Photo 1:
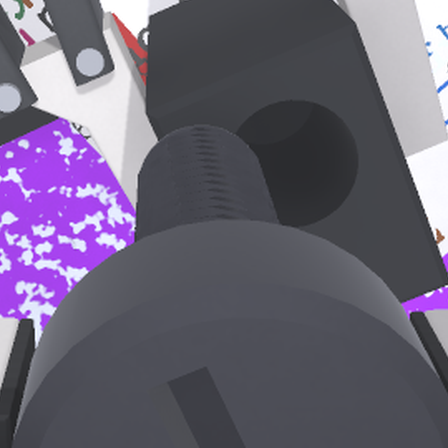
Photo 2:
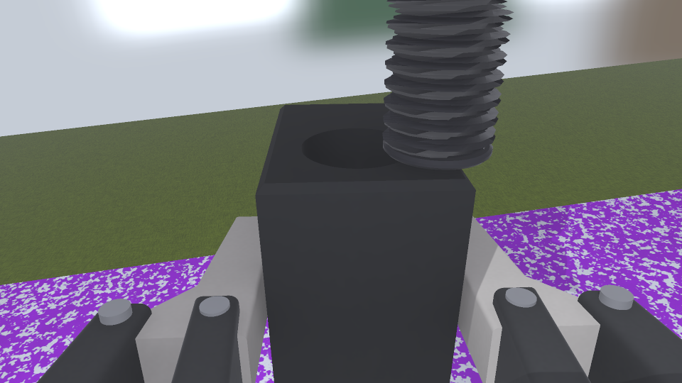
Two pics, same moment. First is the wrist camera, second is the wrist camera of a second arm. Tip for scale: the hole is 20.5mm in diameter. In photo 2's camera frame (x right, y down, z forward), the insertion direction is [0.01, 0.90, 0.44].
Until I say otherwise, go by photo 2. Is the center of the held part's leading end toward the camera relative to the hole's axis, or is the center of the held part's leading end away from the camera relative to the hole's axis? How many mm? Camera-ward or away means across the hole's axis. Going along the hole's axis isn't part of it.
Toward, 1 mm
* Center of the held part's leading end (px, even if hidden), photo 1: (200, 184)
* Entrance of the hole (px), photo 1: (292, 165)
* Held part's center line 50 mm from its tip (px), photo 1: (217, 324)
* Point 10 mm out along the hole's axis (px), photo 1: (300, 185)
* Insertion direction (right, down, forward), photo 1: [-0.05, -0.37, 0.93]
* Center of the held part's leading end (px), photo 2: (436, 149)
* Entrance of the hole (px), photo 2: (356, 146)
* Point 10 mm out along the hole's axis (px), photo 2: (356, 93)
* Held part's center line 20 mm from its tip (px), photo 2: (446, 33)
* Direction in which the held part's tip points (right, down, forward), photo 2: [0.01, 0.90, 0.44]
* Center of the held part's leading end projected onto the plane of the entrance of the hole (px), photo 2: (436, 150)
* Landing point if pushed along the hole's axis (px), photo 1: (200, 184)
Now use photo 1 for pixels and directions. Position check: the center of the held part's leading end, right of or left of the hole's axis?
Left
